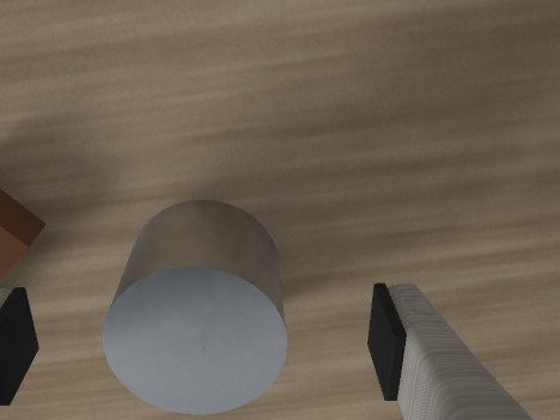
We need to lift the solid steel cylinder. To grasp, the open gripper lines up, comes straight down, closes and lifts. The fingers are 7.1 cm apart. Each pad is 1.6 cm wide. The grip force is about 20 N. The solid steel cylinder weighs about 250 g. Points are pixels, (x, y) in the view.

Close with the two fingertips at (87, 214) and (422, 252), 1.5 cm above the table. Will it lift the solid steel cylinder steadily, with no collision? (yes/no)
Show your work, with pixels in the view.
Way in: clear.
The fingers overlap it by 1.6 cm from their tips.
They meet a corner or a slope.
That's too steep for friction to hold.
Answer: no
